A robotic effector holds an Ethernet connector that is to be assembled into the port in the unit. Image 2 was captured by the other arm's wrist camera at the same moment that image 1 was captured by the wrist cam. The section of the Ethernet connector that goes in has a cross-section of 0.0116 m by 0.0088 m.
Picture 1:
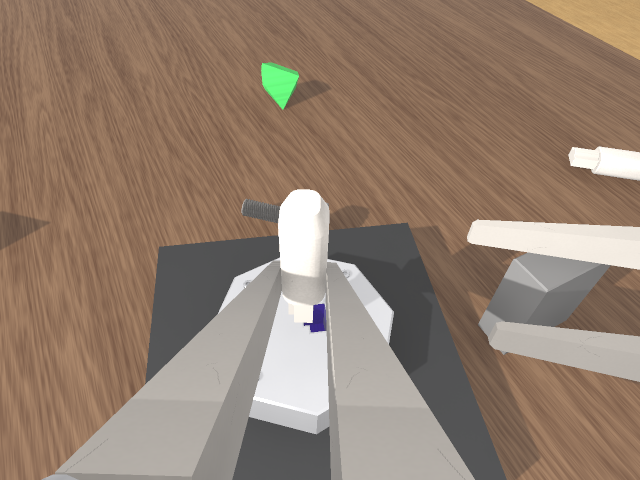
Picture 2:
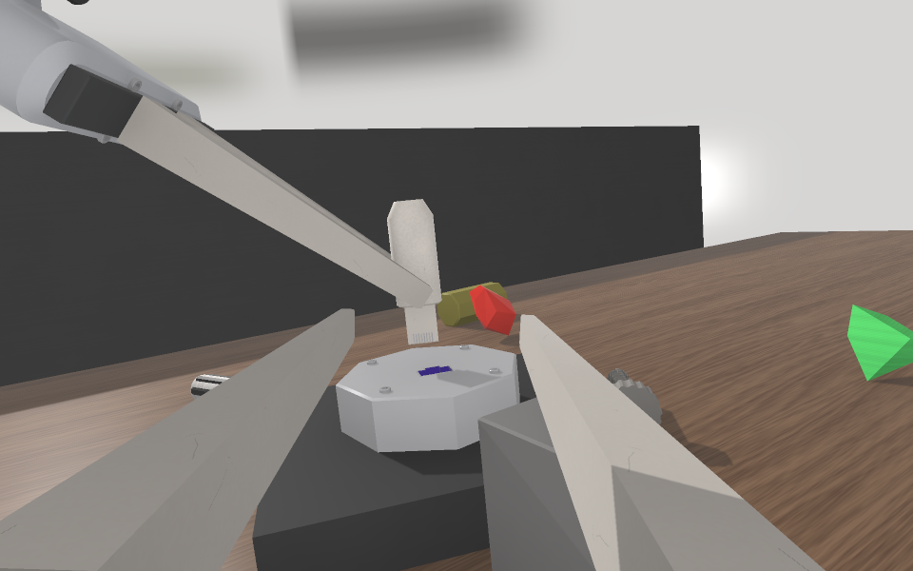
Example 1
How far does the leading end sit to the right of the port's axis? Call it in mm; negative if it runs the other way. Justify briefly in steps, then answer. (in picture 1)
Leading end at [304, 309], port at [317, 317]
Gap along the axis ≈ 10.7 mm
Pushed straight in, it lands at [304, 324]
Its miss has a component of 13.5 px to the left
Scale that way ≈ 2.58 px/mm
Offset = 13.5 / 2.58 = 5.2 mm
Answer: -5.2
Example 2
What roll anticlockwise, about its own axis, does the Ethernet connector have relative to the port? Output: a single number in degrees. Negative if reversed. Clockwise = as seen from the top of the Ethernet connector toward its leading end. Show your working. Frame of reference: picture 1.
Across its leading end, its midline runs from [292, 308] to [316, 309]
Matched to the port, that would run from [292, 310] to [316, 307]
So it's rolled about 10° clockwise
Answer: -10
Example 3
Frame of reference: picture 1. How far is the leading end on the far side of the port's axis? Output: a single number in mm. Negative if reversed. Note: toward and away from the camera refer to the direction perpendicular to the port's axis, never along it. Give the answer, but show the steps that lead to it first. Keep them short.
Picture 1: leading end at [304, 309], port at [317, 317]
Picture 2: leading end at [423, 341], port at [435, 370]
Let g be the gap along the axis, d the offset away from picture 1's camera, and s the offset to the right in picture 1
s ≈ -5.2 mm
In picture 1 it looks 2.9 mm out along the axis: 0.53 g + 0.85 d + 0.02 s = 2.9
In picture 2 it looks 11.7 mm out along the axis: 0.96 g + 0.01 d - 0.28 s = 11.7
Solving: g = 10.7 mm, d = -3.1 mm
Answer: -3.1
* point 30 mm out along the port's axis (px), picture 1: [319, 270]
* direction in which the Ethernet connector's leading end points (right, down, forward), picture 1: [-0.03, 0.66, 0.75]
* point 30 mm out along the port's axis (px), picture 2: [427, 293]
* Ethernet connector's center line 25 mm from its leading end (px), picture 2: [416, 277]
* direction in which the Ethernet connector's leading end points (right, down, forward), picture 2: [0.10, 0.99, 0.14]
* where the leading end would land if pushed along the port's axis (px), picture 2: [426, 368]
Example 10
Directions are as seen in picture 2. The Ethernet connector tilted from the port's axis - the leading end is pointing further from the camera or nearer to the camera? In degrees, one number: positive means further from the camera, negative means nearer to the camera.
0
